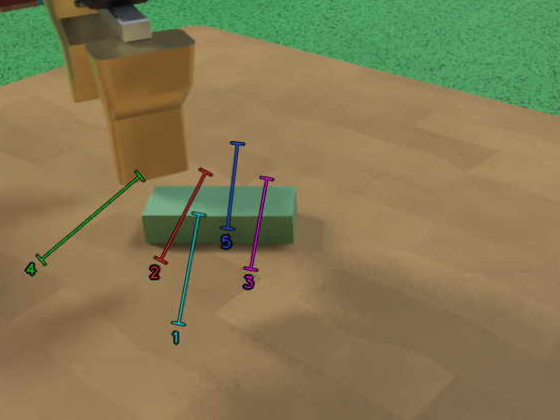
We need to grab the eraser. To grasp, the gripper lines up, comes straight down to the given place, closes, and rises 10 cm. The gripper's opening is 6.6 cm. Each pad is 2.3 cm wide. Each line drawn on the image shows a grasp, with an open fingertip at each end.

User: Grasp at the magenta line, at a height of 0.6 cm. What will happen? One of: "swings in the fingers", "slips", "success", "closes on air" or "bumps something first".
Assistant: success
